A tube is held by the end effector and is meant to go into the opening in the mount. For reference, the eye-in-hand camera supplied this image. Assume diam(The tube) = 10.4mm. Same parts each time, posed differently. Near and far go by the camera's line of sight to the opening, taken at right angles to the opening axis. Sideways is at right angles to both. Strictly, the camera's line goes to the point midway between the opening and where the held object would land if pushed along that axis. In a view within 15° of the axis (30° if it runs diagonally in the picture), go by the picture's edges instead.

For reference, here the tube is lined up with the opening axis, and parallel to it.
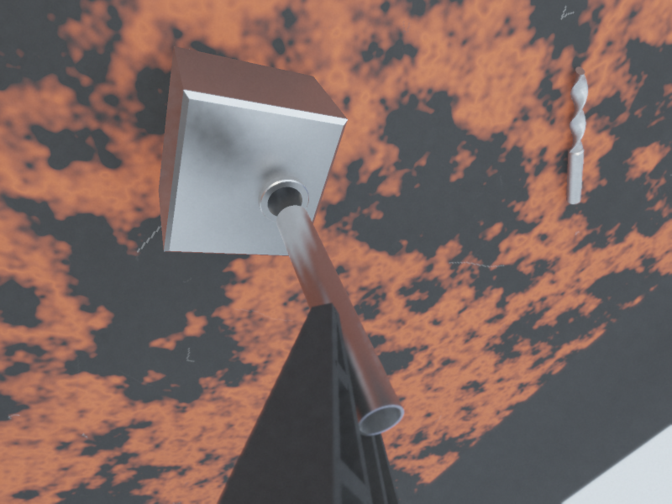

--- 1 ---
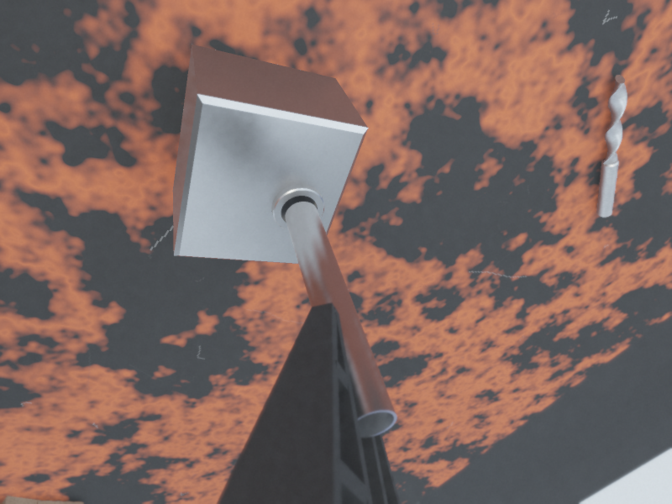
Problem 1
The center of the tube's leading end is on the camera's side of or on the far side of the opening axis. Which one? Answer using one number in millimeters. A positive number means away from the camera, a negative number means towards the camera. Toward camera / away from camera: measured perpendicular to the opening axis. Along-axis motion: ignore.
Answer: +0.1
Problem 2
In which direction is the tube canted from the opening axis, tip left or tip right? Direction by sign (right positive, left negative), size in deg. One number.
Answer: 0.0
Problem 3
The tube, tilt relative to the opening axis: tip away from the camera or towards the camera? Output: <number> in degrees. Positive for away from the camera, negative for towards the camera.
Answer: +0.1
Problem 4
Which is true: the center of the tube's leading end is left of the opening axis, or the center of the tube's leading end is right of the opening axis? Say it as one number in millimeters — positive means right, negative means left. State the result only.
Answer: +0.2
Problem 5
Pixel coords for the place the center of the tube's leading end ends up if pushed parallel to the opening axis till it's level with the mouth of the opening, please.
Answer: (300, 211)

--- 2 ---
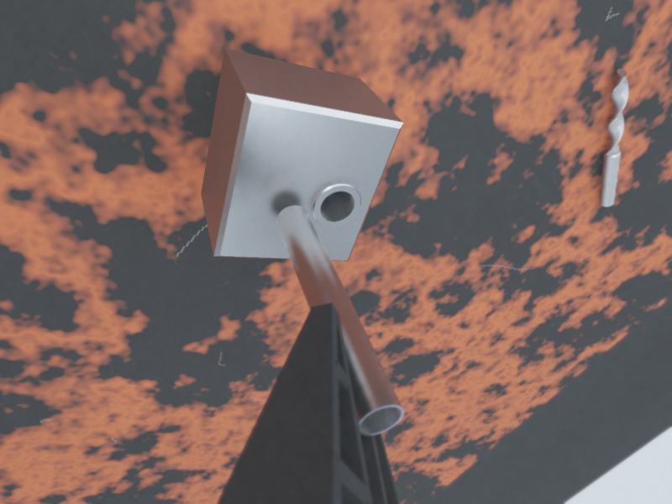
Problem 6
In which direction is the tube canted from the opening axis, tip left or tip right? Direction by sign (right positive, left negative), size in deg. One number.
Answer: 0.0
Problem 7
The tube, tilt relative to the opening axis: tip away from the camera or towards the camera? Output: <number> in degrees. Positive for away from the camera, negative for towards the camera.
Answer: 0.0
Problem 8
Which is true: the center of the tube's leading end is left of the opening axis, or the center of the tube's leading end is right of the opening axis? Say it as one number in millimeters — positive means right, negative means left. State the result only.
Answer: -14.7
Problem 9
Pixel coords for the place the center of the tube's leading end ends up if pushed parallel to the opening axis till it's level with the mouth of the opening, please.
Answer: (291, 216)
